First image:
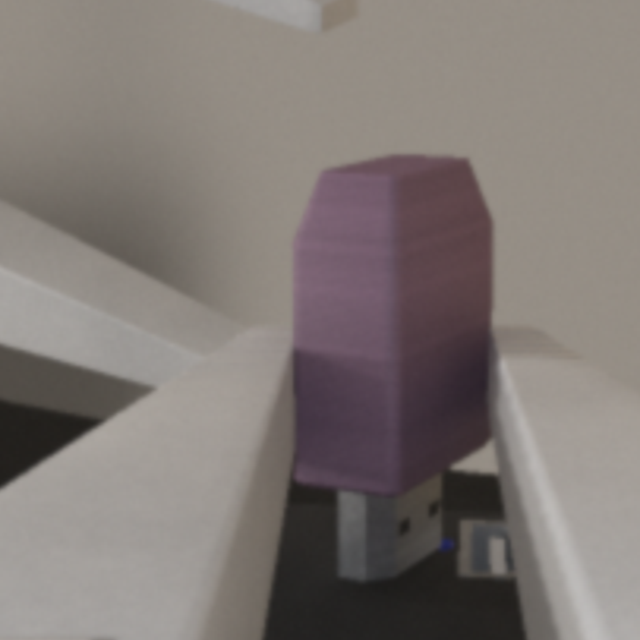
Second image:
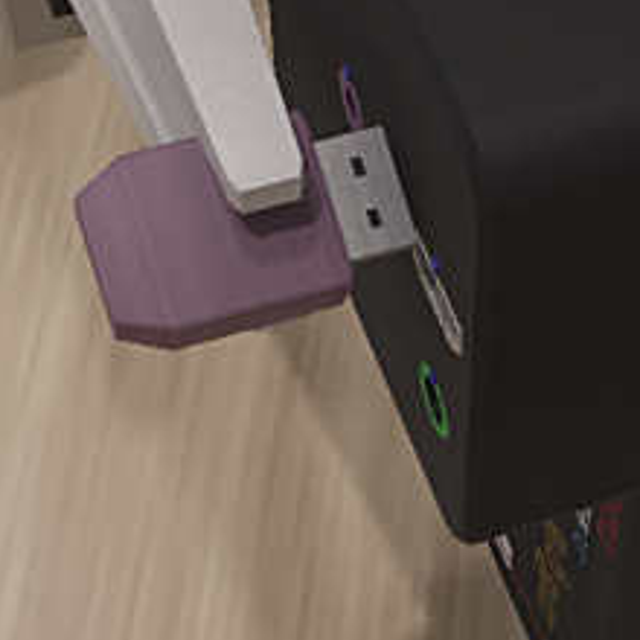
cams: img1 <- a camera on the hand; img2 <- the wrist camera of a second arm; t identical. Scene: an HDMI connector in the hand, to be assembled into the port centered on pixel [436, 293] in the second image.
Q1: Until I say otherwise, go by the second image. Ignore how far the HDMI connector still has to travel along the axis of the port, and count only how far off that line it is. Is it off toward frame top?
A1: Yes

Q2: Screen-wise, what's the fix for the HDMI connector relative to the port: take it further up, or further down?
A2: Take it further down on the screen.

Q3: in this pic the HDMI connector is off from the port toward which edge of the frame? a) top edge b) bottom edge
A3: a

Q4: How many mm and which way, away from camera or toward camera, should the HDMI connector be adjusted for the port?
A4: 2 mm away from the camera.

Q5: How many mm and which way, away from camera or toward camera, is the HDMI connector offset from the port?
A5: 2 mm toward the camera.

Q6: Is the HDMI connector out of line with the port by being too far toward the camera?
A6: Yes
